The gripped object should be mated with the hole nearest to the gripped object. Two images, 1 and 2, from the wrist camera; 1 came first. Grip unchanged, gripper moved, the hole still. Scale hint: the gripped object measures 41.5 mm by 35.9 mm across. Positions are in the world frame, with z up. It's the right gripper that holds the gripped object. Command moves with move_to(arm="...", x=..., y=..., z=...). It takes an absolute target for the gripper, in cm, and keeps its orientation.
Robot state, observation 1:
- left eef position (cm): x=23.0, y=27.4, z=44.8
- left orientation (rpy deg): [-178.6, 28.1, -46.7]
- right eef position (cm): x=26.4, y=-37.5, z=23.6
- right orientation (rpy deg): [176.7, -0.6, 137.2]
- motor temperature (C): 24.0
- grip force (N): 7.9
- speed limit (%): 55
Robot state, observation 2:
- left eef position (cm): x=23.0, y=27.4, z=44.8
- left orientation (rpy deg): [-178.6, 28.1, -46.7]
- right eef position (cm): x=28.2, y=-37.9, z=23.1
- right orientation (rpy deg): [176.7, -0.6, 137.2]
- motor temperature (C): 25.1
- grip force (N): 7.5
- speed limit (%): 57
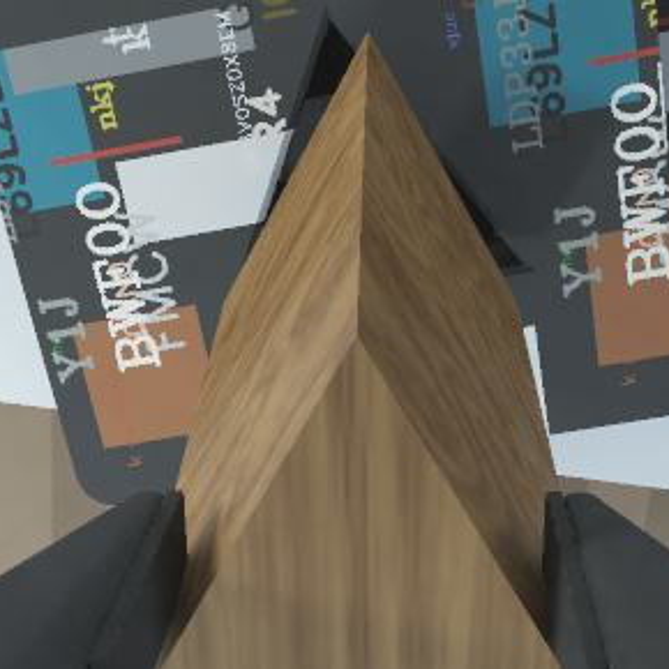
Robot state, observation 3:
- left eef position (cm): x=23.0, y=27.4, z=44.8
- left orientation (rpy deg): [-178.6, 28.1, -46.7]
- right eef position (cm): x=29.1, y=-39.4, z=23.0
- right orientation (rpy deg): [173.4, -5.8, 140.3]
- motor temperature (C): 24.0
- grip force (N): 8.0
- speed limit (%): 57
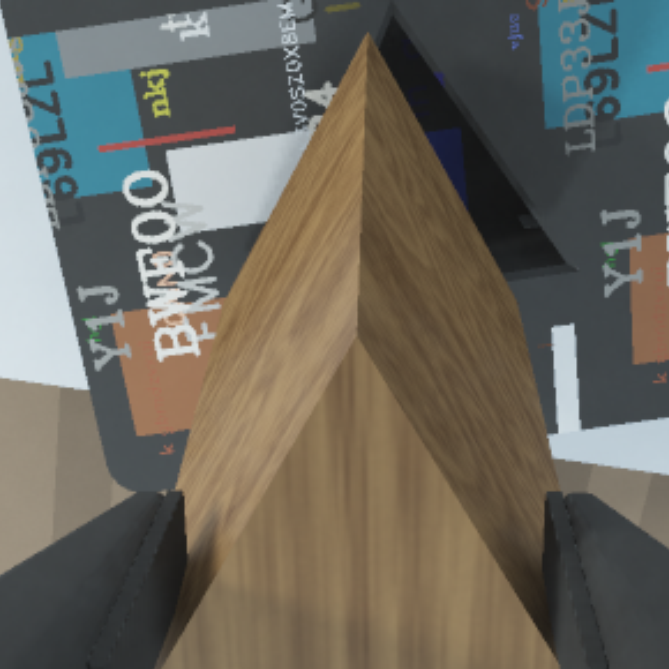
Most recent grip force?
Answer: 8.0 N
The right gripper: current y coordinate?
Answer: -39.4 cm
